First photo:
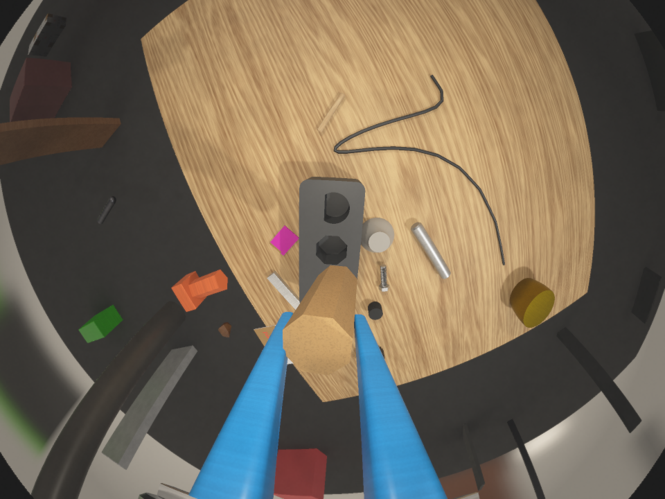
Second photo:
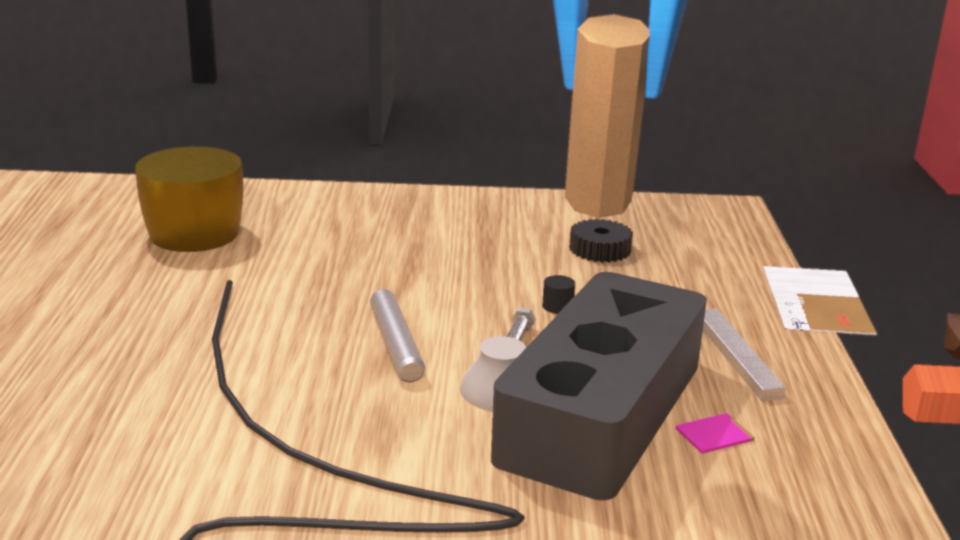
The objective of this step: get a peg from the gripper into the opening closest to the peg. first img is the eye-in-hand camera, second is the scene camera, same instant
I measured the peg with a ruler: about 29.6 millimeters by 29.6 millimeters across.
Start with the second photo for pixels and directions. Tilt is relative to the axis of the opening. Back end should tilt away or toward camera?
away
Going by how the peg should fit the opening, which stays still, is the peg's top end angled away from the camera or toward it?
The top end is angled 12 degrees toward the camera.
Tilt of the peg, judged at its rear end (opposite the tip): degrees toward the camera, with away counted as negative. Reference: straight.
12°
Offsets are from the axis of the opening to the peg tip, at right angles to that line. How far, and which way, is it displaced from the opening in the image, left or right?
8.3 mm left
